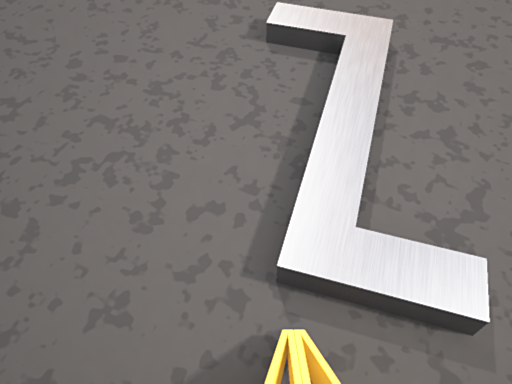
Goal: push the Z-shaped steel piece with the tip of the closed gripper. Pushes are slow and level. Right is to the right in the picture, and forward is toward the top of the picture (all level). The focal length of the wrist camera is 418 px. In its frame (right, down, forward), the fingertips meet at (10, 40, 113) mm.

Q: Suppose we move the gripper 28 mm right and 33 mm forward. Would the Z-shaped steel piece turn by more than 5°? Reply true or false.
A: true

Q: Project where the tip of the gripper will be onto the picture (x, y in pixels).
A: (374, 236)

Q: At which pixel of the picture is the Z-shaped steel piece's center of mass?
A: (347, 122)

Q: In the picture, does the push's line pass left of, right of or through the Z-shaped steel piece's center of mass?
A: Right of it
